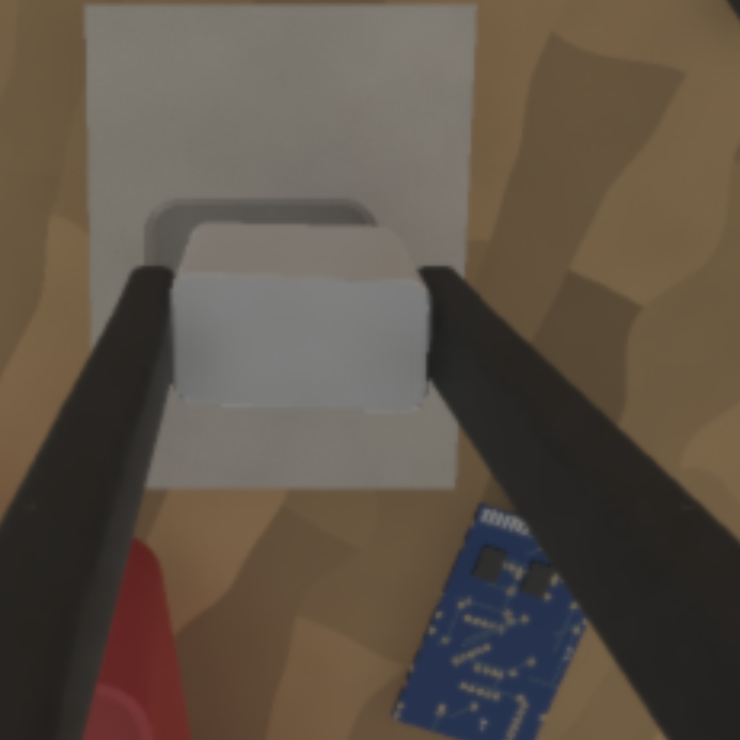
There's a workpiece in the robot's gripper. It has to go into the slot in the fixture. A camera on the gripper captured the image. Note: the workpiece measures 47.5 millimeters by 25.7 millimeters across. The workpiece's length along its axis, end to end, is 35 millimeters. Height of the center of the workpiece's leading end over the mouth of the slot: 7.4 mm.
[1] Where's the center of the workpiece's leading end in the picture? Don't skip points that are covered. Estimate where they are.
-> (293, 278)
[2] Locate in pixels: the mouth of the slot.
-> (260, 267)
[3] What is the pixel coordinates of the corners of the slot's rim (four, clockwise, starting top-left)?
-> (152, 207), (369, 207), (366, 325), (153, 325)
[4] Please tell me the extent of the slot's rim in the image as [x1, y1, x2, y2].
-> [152, 207, 369, 325]
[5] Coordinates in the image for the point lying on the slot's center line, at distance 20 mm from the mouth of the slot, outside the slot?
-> (267, 297)
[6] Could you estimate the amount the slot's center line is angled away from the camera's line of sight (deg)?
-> 19°
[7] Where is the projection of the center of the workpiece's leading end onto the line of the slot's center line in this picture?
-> (262, 277)
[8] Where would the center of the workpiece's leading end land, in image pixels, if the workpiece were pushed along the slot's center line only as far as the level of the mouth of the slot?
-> (290, 268)
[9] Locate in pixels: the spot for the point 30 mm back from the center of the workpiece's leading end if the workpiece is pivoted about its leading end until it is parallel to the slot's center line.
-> (312, 332)
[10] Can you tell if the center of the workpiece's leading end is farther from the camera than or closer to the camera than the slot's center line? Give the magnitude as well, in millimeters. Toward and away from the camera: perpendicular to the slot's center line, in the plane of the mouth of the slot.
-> Farther, 2.3 mm
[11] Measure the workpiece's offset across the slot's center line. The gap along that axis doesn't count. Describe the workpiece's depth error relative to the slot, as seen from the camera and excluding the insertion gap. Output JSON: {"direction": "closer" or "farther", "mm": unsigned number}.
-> {"direction": "farther", "mm": 2.3}
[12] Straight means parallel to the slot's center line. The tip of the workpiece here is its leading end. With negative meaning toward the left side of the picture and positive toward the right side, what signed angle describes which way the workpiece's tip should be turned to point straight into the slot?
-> -5°
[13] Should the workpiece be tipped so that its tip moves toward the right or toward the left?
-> Its tip should move toward the left.
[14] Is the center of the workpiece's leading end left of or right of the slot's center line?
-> Right
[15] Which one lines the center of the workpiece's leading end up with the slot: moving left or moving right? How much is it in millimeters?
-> Left, 6.7 mm
